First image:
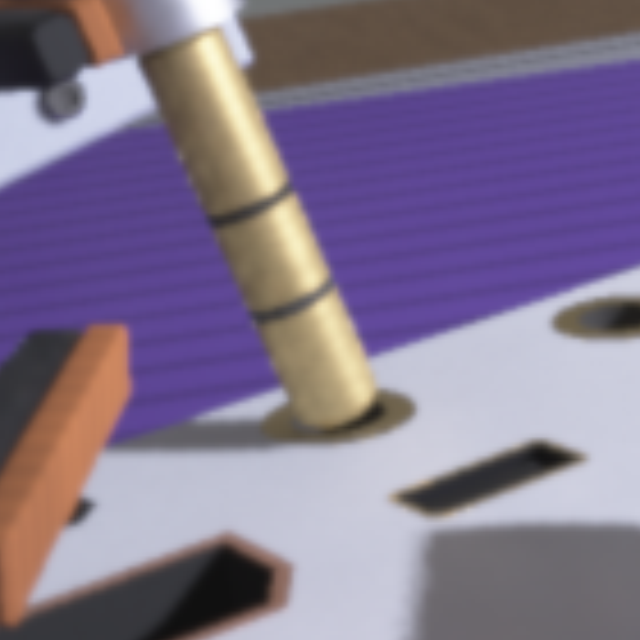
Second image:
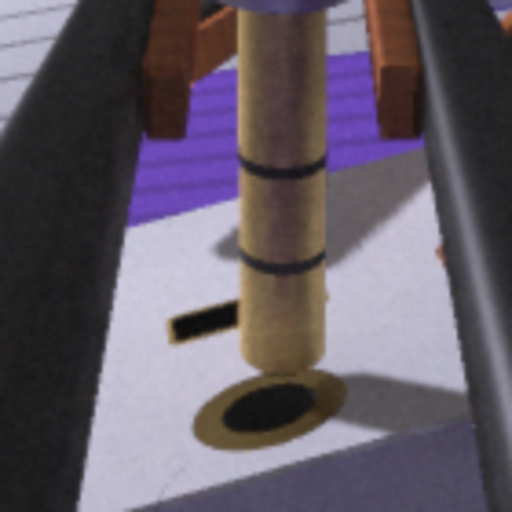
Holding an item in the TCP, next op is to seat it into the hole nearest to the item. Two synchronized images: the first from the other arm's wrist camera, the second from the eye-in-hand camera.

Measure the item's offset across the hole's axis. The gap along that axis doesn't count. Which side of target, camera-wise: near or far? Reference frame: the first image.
Near.

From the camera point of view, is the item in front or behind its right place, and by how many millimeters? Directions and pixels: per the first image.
In front, 3.9 mm

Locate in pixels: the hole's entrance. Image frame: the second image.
[269, 408]

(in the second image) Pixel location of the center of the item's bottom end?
[282, 360]

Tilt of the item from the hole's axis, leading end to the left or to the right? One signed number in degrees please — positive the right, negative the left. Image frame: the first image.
+16

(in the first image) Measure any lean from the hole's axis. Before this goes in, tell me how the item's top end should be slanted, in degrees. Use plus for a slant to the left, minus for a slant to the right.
-16°

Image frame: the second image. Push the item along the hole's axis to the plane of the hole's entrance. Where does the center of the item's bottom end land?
[288, 381]

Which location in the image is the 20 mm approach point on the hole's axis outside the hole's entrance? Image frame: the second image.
[201, 153]

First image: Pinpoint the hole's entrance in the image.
[338, 416]

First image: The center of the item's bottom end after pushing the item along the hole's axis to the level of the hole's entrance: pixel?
[344, 434]

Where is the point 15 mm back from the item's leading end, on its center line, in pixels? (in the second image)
[282, 179]

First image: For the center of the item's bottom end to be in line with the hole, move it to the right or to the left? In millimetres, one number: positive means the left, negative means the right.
+0.2

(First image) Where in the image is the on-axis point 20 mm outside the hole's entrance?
[305, 154]

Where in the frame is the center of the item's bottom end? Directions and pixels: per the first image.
[341, 412]

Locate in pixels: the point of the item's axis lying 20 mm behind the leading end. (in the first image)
[231, 162]

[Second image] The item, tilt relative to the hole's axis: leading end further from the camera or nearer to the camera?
Further

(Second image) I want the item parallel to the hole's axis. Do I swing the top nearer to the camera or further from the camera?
Further
